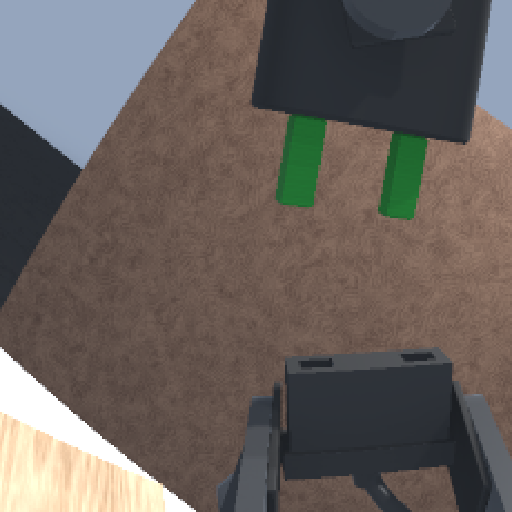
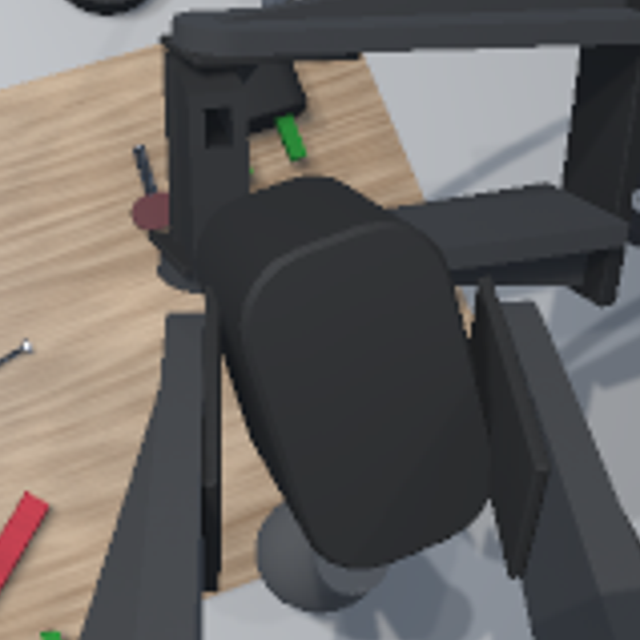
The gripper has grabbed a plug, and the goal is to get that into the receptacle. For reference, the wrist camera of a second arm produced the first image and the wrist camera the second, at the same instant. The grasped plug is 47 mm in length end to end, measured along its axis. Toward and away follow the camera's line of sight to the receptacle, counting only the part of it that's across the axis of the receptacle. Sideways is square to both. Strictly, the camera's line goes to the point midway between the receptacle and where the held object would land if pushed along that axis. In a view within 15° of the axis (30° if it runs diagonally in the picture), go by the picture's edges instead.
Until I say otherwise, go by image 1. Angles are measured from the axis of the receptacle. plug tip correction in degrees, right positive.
11

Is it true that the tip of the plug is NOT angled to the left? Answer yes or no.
no

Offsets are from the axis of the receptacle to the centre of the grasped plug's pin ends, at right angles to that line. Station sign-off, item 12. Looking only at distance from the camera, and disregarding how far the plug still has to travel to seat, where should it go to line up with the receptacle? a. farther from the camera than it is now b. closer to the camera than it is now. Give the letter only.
a

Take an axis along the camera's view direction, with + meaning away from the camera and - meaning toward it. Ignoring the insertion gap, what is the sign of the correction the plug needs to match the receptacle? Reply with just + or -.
+

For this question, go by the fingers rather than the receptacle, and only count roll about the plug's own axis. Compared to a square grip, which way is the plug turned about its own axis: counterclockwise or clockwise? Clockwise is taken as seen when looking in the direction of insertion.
Counterclockwise

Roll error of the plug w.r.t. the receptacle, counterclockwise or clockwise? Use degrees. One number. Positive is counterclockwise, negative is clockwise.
+14
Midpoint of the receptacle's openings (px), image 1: (367, 360)
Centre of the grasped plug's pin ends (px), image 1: (346, 211)
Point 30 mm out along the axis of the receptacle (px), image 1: (368, 219)
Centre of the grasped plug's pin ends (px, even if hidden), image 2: (278, 294)
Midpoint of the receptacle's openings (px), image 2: (220, 187)
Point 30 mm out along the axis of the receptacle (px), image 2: (253, 260)
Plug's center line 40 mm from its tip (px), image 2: (359, 386)
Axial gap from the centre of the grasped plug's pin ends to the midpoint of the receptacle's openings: 32 mm
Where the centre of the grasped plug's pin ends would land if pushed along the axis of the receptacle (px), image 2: (240, 212)
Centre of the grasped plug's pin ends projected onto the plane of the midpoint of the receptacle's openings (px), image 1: (347, 367)
